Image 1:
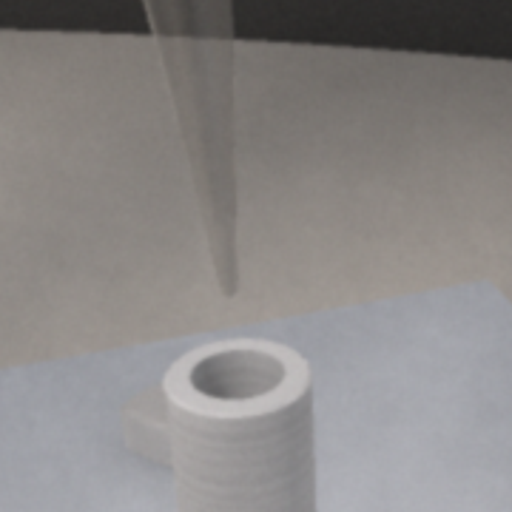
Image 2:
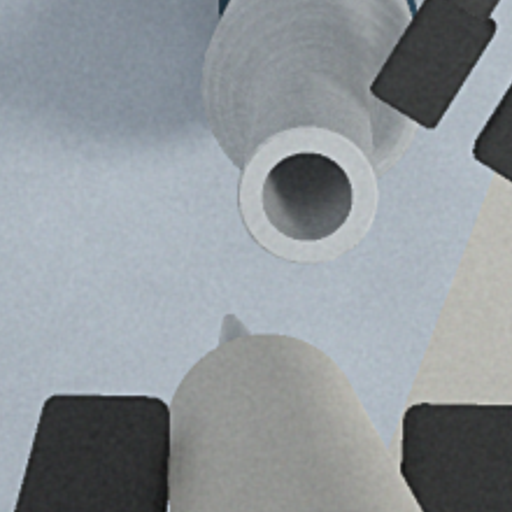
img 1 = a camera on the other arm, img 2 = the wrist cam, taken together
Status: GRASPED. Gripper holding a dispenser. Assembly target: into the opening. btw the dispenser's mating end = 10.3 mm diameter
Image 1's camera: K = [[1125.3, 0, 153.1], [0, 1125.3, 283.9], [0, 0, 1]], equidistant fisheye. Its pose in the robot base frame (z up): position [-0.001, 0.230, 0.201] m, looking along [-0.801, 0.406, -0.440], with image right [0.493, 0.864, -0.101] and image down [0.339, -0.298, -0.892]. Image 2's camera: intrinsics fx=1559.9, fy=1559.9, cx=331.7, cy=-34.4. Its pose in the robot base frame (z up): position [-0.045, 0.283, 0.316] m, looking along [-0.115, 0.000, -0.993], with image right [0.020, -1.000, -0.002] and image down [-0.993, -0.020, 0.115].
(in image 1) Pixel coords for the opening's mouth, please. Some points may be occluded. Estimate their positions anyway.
[237, 373]
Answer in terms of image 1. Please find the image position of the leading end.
[229, 291]
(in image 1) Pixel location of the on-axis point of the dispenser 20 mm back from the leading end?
[210, 153]
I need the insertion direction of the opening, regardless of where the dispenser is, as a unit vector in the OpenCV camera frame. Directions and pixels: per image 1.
[0.10, 0.89, 0.44]
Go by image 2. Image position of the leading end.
[230, 322]
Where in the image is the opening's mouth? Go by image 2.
[307, 196]
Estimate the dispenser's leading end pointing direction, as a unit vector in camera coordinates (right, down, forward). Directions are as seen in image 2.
[-0.13, 0.02, 0.99]
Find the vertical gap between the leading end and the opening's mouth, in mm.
1.5
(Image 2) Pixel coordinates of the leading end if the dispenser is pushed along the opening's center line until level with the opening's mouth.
[231, 318]
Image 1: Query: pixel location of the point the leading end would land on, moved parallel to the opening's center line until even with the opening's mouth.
[230, 302]
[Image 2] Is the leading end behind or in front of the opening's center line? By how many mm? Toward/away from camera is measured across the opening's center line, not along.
15.9 mm behind
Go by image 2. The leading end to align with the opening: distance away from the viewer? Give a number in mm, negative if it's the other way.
-15.9
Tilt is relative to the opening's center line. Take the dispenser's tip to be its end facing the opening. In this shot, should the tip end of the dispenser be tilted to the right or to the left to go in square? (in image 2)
It should be tilted to the right.
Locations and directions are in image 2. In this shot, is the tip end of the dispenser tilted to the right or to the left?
It's tilted to the left.
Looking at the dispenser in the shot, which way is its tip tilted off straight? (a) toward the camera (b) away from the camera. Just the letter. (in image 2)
b
